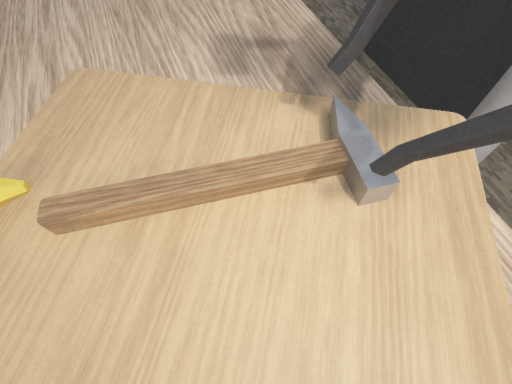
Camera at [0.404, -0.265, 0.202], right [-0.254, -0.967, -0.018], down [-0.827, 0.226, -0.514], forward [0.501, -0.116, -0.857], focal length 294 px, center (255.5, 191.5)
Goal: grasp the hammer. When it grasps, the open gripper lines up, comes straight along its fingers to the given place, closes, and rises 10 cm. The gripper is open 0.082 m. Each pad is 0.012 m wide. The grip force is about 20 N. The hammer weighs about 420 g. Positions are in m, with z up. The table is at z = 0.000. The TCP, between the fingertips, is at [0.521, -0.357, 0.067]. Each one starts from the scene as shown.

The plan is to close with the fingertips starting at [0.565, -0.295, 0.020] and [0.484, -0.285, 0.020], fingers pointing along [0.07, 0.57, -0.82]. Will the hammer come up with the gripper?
No.

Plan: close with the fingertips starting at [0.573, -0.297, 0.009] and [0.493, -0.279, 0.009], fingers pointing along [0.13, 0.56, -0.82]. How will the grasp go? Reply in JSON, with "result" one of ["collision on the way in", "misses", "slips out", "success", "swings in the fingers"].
{"result": "swings in the fingers"}

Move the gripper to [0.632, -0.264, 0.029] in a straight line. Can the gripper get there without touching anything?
Yes
